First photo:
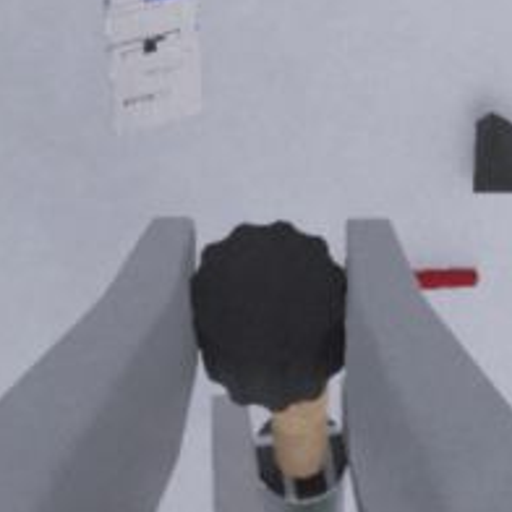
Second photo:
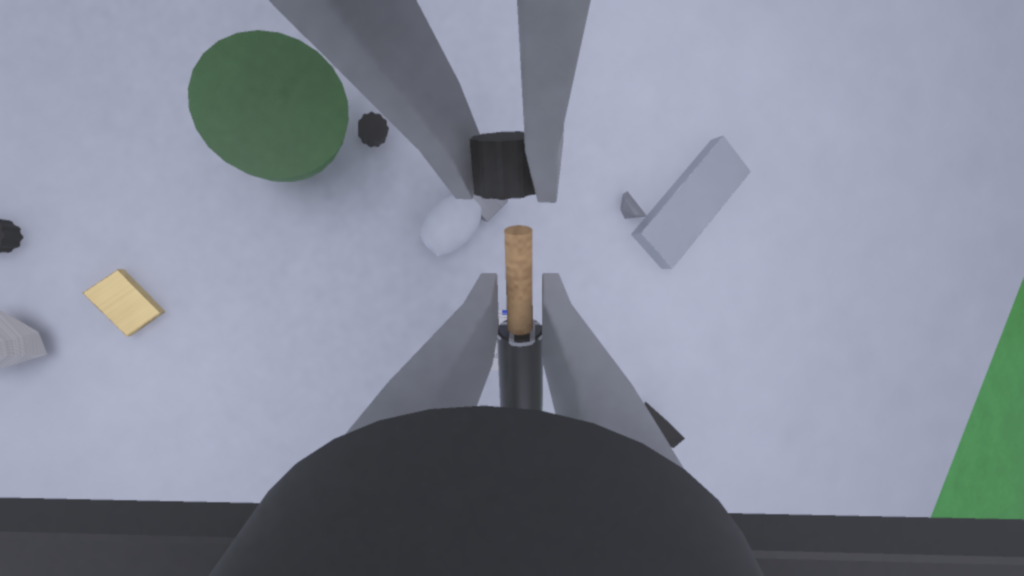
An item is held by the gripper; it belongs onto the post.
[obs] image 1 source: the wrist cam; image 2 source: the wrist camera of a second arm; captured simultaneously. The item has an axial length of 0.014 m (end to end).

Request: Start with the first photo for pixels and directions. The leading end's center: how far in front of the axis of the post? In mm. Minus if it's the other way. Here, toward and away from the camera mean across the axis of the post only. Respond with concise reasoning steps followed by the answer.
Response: The first photo: leading end at x=273, y=342, post at x=298, y=376
The second photo: leading end at x=507, y=191, post at x=518, y=230
Let g be the gap along the axis, d the offset away from the first photo's camera, and s the offset to the right in the first photo
s ≈ -2.8 mm
In the first photo it looks 3.9 mm out along the axis: 0.35 g + 0.93 d + 0.02 s = 3.9
In the second photo it looks 10.2 mm out along the axis: 0.94 g + 0.35 d - 0.05 s = 10.2
Solving: g = 10.6 mm, d = 0.3 mm
=> -0.3

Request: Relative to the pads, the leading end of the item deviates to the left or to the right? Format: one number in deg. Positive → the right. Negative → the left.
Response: 2

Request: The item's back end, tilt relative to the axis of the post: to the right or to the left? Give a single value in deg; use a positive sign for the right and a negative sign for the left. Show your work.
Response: Leading end at x=273, y=342
10 mm back along its center line: x=268, y=305
If it were straight, that would be at x=271, y=308
The difference has a component of 2.7 px to the left
At about 9.09 px/mm, that's 2.7 / 9.09 = 0.3 mm
Its back end leans asin(0.3 / 10) = 2° that way, so its leading end points to the right
=> -2

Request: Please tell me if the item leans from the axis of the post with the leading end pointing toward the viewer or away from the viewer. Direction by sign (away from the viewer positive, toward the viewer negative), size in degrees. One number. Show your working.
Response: If it were straight, the item would be seen about 22° from end-on
It's seen about 25° from end-on
Its back end leans 25 - 22 = 3° away from the viewer, so its leading end points toward the viewer
=> -3

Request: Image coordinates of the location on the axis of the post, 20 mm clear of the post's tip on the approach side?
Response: x=297, y=311

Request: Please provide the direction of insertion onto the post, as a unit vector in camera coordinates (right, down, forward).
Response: [0.03, 0.45, 0.89]

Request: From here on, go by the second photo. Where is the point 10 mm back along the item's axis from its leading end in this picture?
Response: x=505, y=151

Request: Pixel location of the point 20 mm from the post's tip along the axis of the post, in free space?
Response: x=516, y=155

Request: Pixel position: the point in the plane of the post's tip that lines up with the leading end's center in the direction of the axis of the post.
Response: x=508, y=229

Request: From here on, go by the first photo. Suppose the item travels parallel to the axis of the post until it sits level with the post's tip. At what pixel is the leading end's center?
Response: x=276, y=375
